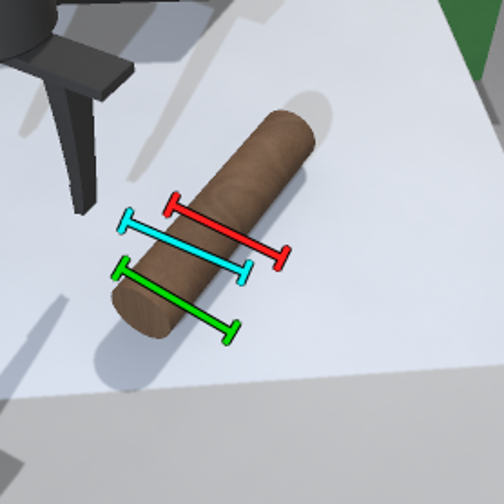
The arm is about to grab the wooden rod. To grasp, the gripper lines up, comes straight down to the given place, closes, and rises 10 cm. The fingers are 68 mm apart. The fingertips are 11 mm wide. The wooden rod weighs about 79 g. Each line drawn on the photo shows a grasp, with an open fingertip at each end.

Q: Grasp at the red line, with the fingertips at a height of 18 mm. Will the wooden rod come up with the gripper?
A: Yes
